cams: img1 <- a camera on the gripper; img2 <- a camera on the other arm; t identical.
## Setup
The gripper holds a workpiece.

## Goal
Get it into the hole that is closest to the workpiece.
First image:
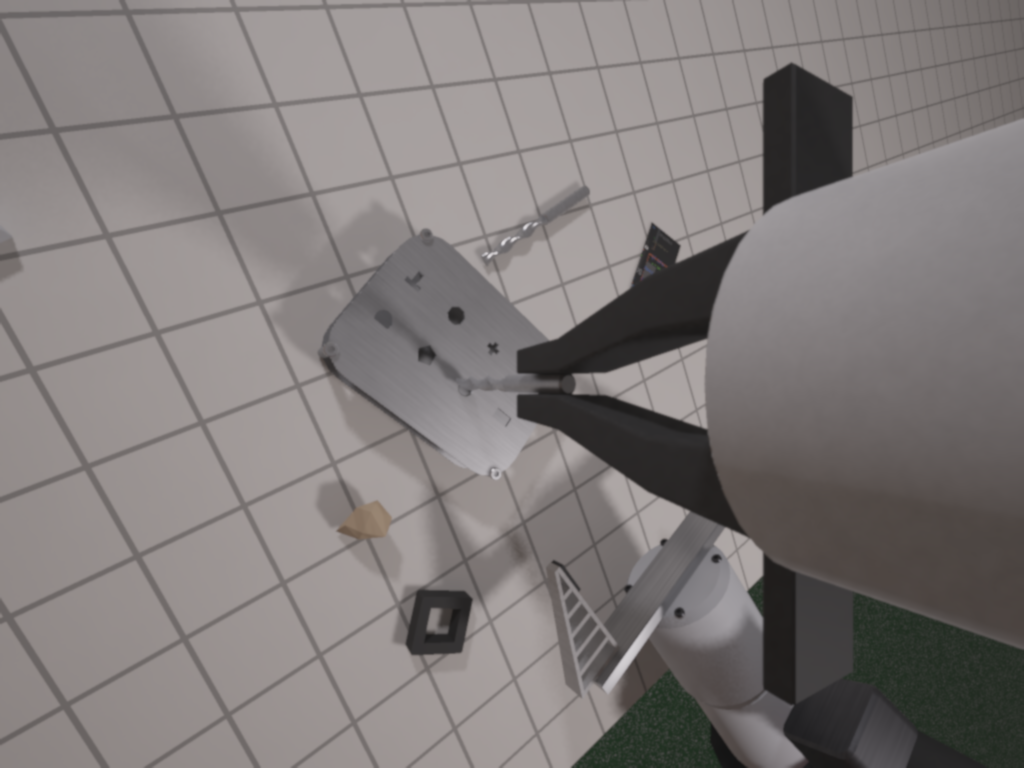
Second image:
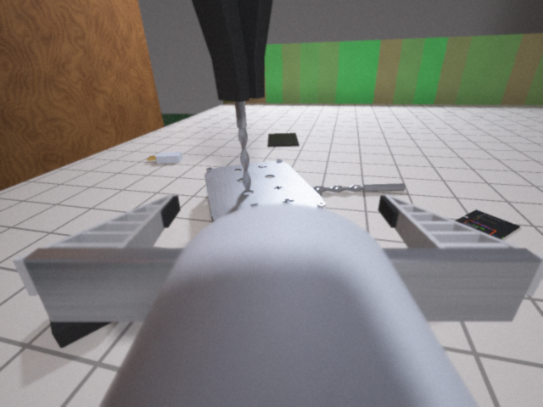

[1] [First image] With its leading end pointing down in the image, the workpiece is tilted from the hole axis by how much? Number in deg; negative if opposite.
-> -1
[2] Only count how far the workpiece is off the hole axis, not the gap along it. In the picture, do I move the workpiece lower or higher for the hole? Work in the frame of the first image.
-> Move it lower in the picture.
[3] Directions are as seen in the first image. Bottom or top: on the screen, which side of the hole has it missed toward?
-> top
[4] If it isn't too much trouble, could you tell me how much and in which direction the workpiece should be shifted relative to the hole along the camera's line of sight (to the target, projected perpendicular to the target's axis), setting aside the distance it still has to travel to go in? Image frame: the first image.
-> 2.8 mm away from the camera
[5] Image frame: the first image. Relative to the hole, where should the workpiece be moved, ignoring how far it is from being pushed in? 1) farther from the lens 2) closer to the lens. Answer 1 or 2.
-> 1
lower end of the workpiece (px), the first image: (461, 382)
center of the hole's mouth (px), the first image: (466, 387)
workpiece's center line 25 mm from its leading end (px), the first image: (484, 382)
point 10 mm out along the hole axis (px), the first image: (474, 387)
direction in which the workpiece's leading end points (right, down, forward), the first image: [-0.49, -0.01, 0.87]
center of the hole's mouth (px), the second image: (248, 192)
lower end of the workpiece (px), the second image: (247, 188)
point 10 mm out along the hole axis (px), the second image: (247, 180)
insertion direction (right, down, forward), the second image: [0.03, 0.89, 0.46]
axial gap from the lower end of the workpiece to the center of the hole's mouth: 1.1 mm
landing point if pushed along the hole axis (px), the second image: (247, 190)
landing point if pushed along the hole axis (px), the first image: (460, 382)
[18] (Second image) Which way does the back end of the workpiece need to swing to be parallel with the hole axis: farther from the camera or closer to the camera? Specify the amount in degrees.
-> 0°
